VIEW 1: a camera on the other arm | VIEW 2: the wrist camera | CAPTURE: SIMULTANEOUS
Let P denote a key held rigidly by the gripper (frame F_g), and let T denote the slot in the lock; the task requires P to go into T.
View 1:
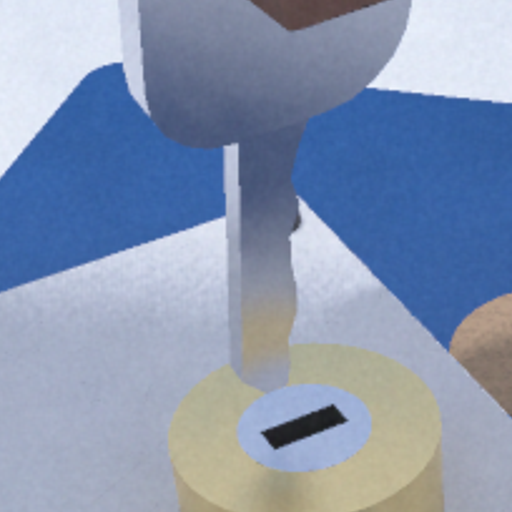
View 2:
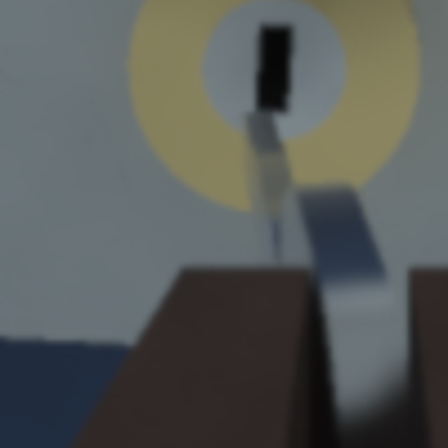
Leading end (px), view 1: (271, 381)
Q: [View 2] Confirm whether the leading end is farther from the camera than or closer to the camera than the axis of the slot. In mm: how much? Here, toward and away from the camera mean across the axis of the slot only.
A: 2.7 mm farther
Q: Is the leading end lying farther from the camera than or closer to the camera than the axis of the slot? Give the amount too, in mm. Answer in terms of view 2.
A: 2.7 mm farther
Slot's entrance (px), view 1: (304, 427)
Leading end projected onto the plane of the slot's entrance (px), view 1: (276, 430)
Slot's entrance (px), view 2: (274, 68)
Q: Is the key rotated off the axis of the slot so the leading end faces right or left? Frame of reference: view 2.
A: Left
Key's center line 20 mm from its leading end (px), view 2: (284, 233)
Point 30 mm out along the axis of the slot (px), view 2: (245, 227)
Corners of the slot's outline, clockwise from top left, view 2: (259, 23), (294, 25), (289, 113), (254, 111)
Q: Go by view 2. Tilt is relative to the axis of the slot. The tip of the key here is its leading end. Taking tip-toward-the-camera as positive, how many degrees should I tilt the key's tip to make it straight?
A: 2.3 degrees
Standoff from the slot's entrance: 6.4 mm
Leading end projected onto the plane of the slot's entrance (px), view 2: (262, 95)
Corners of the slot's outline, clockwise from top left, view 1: (260, 432), (333, 404), (348, 421), (274, 450)
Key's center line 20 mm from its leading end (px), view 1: (271, 227)
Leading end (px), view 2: (256, 123)
